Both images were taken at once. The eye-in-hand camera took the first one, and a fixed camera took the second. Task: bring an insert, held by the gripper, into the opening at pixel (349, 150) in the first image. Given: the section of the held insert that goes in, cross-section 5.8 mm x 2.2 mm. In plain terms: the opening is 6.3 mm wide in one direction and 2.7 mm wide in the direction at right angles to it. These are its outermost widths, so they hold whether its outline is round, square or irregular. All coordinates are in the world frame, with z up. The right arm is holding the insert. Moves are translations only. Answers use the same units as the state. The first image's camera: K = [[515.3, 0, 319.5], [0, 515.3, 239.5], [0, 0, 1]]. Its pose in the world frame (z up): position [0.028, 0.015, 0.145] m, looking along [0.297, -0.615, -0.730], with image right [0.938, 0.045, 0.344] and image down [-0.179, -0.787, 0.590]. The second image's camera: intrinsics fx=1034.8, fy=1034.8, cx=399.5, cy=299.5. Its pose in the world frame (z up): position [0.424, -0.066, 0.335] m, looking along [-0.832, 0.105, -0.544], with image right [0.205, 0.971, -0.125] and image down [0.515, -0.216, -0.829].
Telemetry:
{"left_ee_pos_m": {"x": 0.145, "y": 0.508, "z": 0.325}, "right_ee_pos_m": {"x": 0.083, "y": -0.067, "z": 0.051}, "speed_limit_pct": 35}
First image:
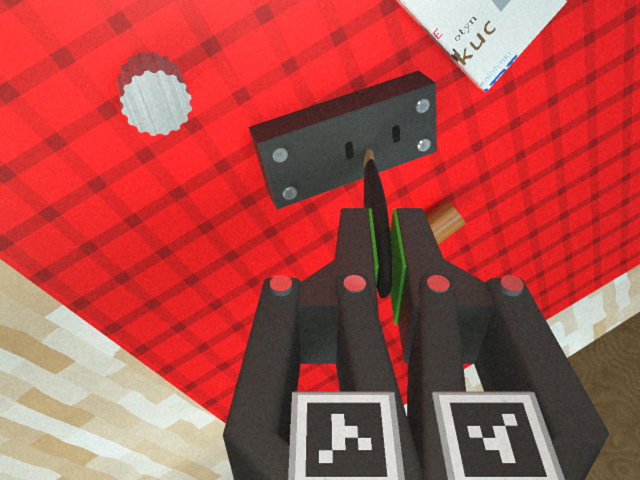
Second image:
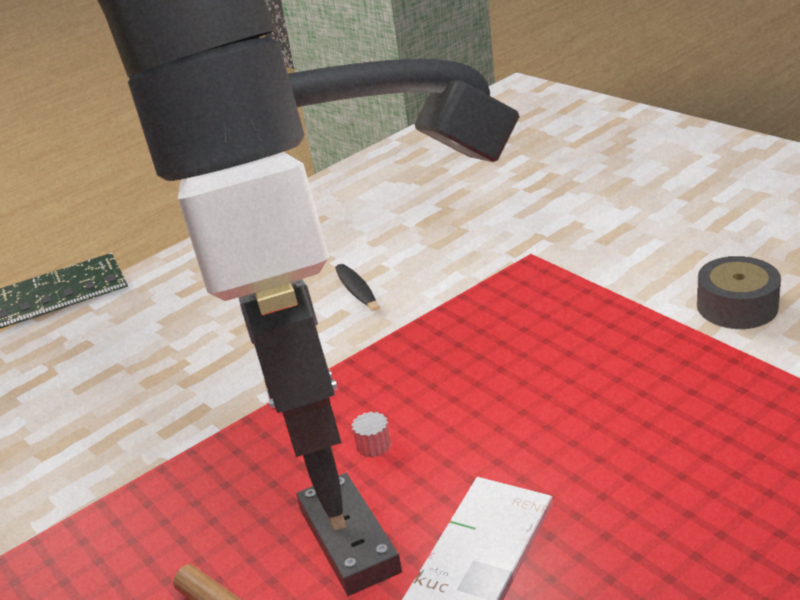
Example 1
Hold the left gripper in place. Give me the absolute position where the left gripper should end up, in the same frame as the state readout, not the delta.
{"x": 0.145, "y": 0.508, "z": 0.325}
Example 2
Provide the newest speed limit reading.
35%
